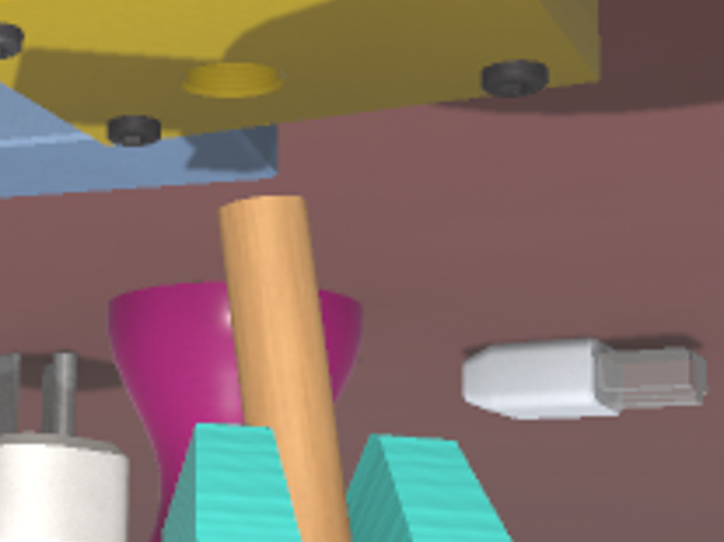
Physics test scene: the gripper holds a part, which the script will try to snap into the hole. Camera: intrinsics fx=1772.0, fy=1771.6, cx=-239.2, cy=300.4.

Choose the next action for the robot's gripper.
Tilt the part's tail end 8° left and 3° to the near side, pivoting on its leading end. Shift the part 2.6 mm left and 6.0 mm to the near side. Then push it straight in.
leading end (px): (261, 206)
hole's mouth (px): (231, 80)
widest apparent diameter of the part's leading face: 89 px
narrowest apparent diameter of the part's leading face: 19 px
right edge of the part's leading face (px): (305, 200)
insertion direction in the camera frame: [0.07, -0.98, 0.20]
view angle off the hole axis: 71°
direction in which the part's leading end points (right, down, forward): [-0.07, -0.98, 0.19]
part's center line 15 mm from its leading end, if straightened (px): (259, 371)
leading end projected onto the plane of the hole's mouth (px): (262, 102)
